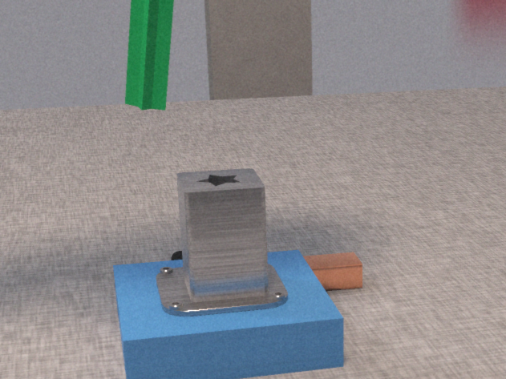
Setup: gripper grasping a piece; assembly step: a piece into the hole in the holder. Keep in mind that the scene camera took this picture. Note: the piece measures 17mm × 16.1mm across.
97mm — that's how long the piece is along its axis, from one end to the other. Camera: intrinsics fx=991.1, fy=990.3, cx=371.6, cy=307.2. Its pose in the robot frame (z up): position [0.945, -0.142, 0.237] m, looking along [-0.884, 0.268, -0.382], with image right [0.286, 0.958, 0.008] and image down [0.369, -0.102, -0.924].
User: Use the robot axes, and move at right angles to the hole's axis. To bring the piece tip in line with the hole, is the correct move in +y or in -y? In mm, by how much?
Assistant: +y, 29.2 mm

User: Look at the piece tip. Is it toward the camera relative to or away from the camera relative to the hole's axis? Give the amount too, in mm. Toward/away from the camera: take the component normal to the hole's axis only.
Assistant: toward, 4.3 mm

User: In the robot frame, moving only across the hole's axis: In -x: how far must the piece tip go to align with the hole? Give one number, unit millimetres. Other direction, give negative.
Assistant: 1.3

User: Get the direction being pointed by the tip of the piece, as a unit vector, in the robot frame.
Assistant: [-0.06, -0.14, -0.99]

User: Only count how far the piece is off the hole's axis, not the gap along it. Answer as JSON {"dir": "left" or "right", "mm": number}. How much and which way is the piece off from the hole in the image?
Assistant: {"dir": "left", "mm": 28.9}

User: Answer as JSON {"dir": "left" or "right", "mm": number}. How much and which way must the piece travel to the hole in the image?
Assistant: {"dir": "right", "mm": 28.9}

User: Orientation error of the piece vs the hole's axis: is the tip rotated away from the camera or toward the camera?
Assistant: away

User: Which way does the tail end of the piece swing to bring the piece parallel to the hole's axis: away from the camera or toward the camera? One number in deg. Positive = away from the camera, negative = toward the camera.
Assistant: 3

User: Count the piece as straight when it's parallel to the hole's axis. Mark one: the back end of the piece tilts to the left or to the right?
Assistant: right

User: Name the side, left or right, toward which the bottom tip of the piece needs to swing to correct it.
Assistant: right

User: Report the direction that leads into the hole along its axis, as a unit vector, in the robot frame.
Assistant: [0.00, 0.00, -1.00]
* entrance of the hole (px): (219,179)
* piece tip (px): (146,105)
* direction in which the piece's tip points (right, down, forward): [-0.16, 0.90, 0.40]
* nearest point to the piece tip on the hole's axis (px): (215,101)
